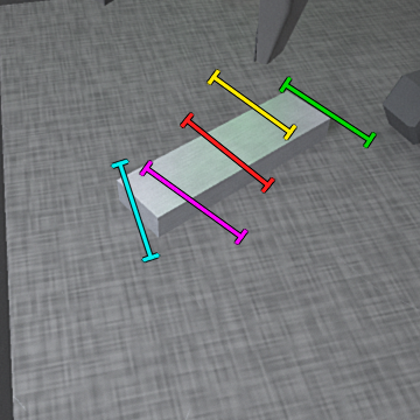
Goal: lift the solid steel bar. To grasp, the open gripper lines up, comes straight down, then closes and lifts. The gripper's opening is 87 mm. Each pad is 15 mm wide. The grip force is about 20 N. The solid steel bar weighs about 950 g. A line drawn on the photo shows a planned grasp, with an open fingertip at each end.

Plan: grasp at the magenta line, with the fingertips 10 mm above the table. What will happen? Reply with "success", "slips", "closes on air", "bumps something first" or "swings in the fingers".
swings in the fingers
